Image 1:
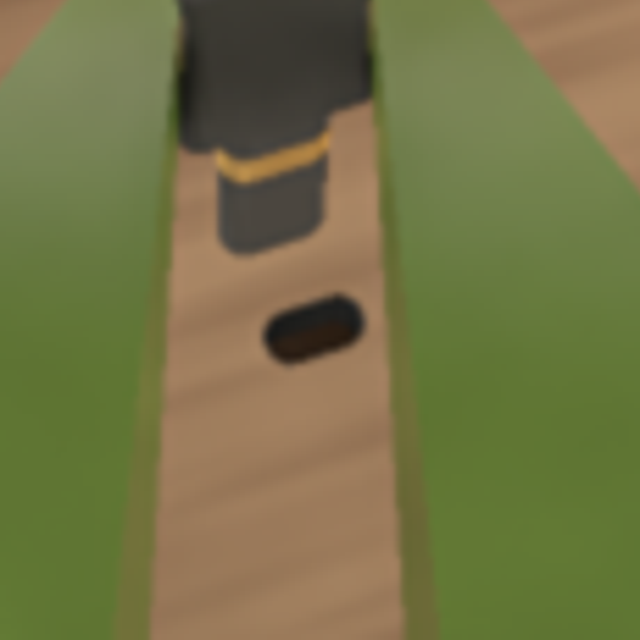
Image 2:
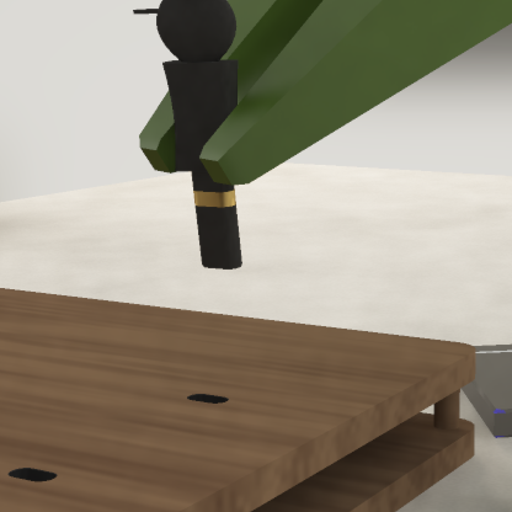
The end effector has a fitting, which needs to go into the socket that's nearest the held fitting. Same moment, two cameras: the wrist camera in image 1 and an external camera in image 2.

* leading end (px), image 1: (271, 224)
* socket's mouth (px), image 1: (314, 329)
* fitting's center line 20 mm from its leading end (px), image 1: (275, 58)
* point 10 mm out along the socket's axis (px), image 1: (321, 275)
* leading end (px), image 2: (222, 266)
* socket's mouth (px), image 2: (207, 398)
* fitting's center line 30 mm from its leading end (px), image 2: (200, 71)
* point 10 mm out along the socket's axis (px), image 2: (204, 339)
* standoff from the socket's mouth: 22.4 mm
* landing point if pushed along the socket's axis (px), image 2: (228, 401)
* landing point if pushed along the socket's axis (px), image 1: (260, 350)
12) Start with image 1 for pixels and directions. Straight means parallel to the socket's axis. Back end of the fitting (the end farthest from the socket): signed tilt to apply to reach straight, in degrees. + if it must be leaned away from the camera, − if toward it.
-5°
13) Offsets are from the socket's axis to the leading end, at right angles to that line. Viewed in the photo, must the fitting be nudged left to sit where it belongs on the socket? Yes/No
No
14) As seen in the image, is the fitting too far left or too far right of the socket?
Too far left
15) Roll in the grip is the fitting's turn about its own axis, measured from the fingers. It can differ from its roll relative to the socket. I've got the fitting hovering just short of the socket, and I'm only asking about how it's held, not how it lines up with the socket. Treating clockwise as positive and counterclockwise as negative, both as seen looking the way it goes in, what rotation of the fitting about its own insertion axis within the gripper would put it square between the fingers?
19°
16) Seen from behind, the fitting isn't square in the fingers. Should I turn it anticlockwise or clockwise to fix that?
clockwise
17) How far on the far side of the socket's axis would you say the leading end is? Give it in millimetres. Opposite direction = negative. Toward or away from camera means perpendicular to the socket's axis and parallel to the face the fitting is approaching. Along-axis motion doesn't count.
-1.9
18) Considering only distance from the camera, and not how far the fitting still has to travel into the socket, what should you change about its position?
Move it farther from the camera
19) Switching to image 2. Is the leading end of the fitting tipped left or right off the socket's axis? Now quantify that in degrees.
right, 3°
